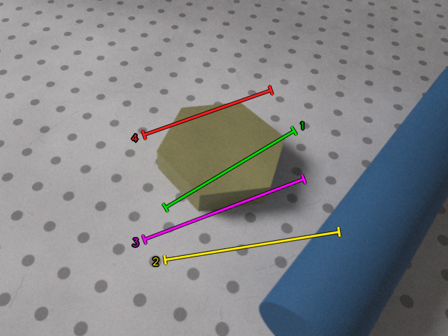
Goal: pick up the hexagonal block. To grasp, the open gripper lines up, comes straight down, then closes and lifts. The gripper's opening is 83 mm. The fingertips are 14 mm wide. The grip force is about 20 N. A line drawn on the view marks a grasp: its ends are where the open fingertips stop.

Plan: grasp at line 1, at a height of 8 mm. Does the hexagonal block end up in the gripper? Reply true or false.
true
